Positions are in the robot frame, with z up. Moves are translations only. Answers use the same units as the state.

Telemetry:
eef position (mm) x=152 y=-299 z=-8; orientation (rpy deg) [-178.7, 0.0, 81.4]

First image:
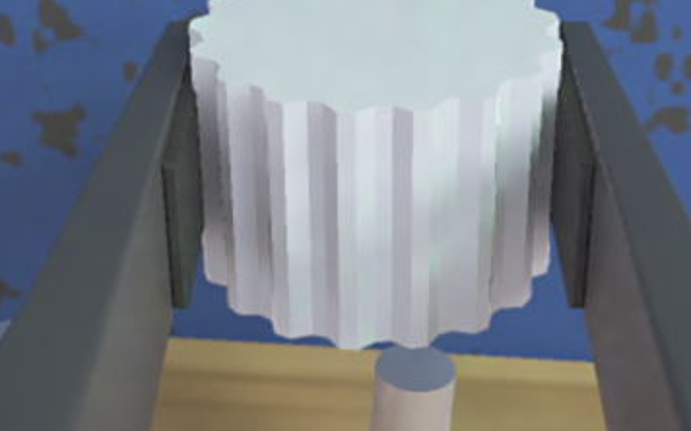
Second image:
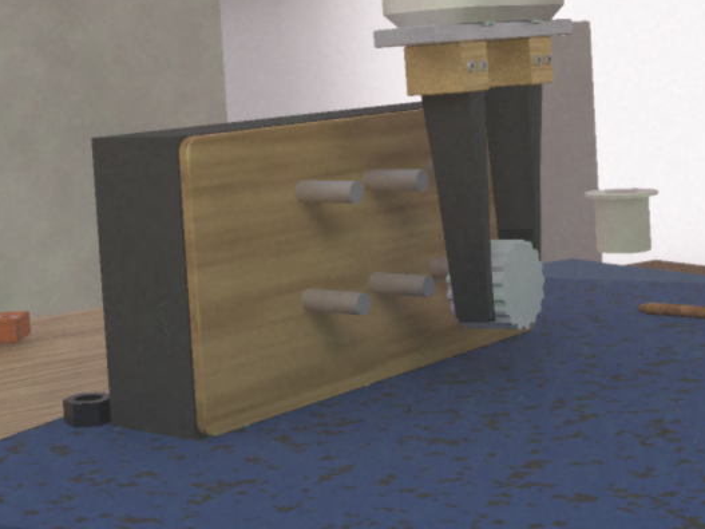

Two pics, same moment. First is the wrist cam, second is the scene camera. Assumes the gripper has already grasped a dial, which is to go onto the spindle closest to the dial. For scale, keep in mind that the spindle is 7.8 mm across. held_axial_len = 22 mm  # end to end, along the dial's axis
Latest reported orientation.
[-178.7, 0.0, 81.4]

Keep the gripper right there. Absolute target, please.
x=152 y=-299 z=-8
